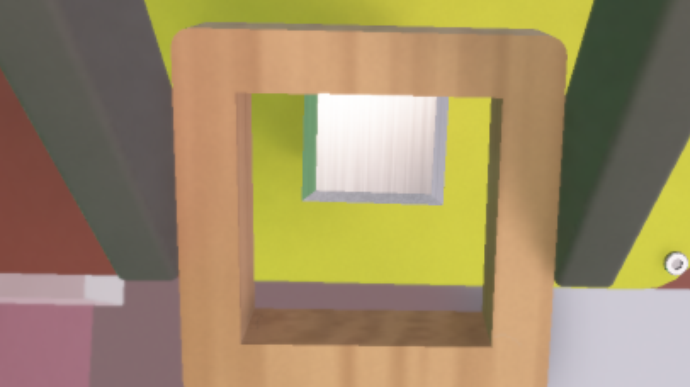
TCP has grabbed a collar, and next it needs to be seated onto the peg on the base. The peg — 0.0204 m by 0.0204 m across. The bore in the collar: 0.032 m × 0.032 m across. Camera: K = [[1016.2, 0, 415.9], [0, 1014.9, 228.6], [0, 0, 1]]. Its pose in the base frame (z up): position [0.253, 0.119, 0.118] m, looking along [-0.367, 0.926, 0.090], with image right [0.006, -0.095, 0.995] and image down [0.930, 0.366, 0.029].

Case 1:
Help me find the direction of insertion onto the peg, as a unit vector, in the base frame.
[-0.57, 0.82, 0.00]
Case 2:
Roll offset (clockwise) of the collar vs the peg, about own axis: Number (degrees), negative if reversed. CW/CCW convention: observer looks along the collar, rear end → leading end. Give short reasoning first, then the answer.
Across its leading end, its midline runs from x=197, y=196 to x=540, y=202
Matched to the peg, that would run from x=197, y=191 to x=540, y=206
So it's rolled about 2° counterclockwise
Answer: -2
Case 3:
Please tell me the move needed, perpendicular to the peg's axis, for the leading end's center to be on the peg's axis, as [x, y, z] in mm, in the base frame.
[-6.8, -4.6, 0.7]
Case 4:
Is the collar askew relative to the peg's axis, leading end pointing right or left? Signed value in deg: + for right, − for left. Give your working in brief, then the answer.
Leading end at x=370, y=199
10 mm back along its center line: x=368, y=216
If it were straight, that would be at x=373, y=214
The difference has a component of 4.4 px left
At about 7.84 px/mm, that's 4.4 / 7.84 = 0.6 mm
Its rear end leans asin(0.6 / 10) = 3° that way, so its leading end points right
Answer: 3
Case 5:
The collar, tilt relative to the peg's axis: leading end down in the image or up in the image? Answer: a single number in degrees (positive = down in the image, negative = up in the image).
-1
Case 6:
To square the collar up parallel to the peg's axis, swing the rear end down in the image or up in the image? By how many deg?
1° up
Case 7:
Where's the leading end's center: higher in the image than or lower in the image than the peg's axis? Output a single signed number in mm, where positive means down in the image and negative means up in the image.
8.1
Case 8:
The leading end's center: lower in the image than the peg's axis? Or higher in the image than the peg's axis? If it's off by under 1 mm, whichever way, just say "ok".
Lower
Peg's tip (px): x=376, y=134
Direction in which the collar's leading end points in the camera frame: [-0.03, -0.25, 0.97]
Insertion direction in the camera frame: [-0.08, -0.23, 0.97]
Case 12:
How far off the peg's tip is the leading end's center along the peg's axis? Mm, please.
Unclear when looking along the axis: about 2 to 17 mm. A side view would settle it.
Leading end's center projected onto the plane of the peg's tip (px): x=368, y=191
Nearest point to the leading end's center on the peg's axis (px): x=377, y=140
